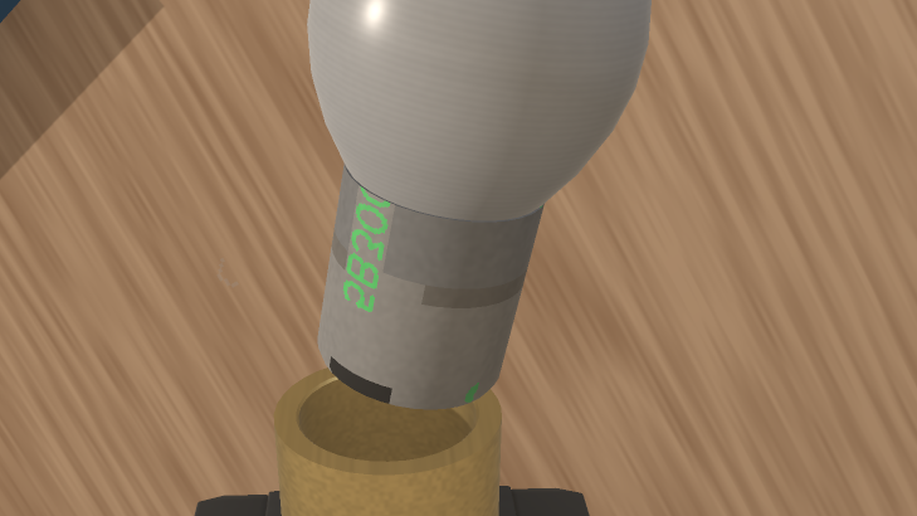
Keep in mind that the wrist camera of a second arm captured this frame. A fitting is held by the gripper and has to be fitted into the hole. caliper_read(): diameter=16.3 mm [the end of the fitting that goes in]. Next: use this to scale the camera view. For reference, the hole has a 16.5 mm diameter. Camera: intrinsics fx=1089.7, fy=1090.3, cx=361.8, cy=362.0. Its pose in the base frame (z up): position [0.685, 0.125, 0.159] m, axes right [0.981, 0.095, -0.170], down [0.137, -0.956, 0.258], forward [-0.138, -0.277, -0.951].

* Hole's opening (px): (387, 410)
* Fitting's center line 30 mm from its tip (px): (478, 15)
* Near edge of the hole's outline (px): (387, 459)
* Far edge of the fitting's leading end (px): (407, 314)
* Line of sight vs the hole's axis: 59°
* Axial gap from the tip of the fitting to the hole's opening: 6.7 mm
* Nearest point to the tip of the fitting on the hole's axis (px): (385, 346)
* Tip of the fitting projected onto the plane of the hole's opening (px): (408, 423)
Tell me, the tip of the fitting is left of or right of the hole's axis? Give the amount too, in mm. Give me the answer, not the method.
Right, 1.9 mm
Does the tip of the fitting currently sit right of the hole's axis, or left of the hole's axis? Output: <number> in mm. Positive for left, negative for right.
-1.9
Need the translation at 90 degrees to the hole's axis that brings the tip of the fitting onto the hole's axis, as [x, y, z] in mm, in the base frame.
[-2.3, 0.2, -1.9]
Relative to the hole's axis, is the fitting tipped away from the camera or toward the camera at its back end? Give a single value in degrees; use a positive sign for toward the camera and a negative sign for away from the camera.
4
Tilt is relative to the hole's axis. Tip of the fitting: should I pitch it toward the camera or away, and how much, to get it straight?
Toward, 4°
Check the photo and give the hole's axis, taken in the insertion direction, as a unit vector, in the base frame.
[0.09, -0.97, -0.23]
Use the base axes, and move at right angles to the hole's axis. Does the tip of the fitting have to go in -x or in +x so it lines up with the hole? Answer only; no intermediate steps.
-x
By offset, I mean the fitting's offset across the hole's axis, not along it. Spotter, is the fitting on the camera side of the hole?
Yes
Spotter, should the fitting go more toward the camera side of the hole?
No
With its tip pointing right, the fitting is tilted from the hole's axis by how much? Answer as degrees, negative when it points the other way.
-11
